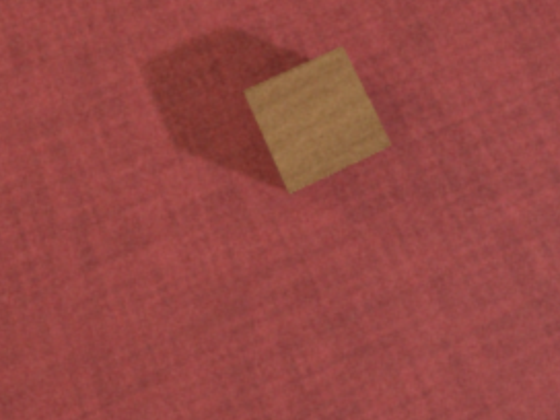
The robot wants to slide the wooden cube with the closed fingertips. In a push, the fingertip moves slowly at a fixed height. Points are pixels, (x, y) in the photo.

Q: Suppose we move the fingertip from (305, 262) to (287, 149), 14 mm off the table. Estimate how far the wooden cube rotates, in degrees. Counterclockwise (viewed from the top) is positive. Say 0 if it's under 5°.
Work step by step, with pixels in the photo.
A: In the photo, it goes mostly up.
The center of mass is at (315, 124).
The push's line passes left of the center of mass.
Pushing up, left of the center of mass, turns it clockwise.
Answer: -38
